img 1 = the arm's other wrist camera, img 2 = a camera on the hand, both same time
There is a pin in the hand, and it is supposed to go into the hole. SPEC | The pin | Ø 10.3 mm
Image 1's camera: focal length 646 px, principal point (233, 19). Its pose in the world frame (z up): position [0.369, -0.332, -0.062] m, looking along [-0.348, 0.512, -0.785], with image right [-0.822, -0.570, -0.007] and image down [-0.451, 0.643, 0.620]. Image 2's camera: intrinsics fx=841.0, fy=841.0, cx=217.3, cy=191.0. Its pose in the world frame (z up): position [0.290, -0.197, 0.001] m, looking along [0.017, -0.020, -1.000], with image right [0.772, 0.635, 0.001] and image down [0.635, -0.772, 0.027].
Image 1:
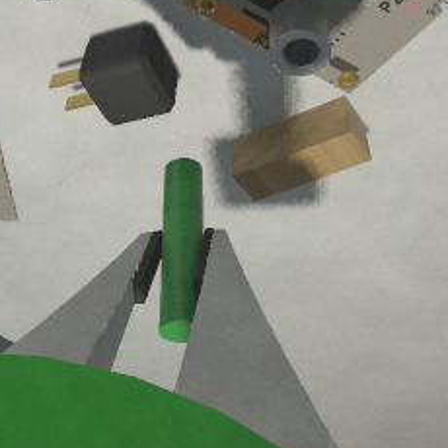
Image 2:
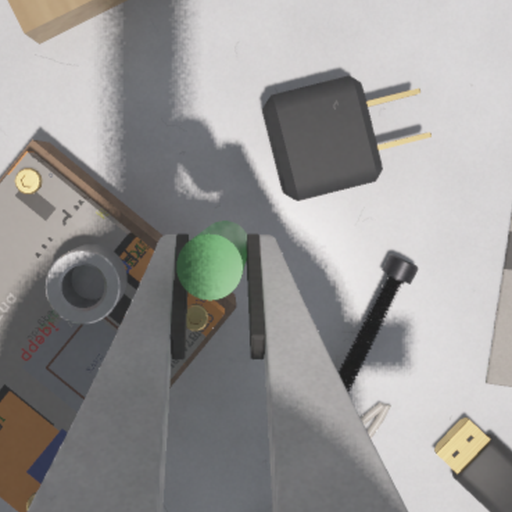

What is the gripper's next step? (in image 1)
Swing the pin's back end 4° left, pivoting on its tip. Move the pin 33 mm right and 15 mm towards the camera. Then push it straight in.
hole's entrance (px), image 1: (301, 54)
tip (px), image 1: (183, 170)
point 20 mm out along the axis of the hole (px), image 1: (307, 103)
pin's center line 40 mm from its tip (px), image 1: (182, 315)
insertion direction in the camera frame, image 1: [0.01, -0.62, 0.78]
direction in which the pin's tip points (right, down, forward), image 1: [-0.06, -0.63, 0.78]
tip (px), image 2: (224, 245)
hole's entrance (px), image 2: (82, 287)
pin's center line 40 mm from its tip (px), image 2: (211, 264)
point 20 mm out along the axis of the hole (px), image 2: (67, 299)
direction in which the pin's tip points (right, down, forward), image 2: [0.06, -0.01, 1.00]
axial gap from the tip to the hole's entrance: 30 mm
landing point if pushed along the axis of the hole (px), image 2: (223, 234)
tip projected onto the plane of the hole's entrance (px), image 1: (190, 92)
